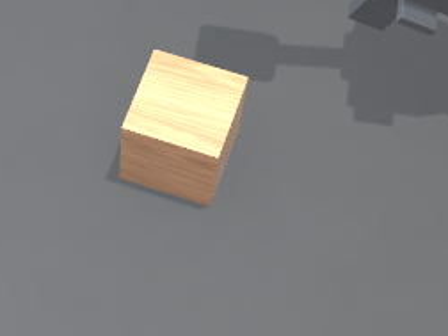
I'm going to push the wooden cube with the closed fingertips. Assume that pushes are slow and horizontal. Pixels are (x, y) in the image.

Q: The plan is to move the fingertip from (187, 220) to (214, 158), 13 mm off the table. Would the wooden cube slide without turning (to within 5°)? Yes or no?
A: No
